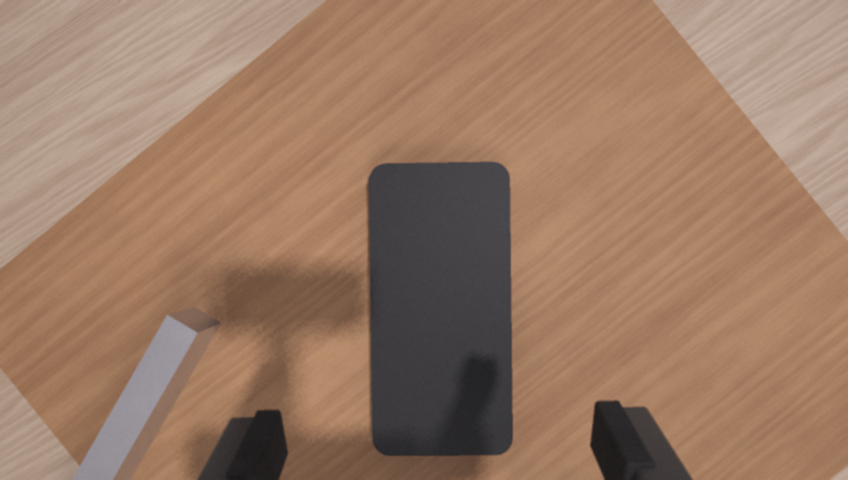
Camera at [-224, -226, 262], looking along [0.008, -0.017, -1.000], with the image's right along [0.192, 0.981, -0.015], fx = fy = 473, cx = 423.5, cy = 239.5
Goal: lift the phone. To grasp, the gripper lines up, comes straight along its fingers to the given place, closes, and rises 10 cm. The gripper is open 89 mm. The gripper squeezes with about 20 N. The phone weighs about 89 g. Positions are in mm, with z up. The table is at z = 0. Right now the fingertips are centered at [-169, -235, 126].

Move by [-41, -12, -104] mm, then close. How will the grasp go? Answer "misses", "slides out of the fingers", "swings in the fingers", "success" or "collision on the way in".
misses

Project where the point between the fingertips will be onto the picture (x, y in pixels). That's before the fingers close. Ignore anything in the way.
[397, 271]
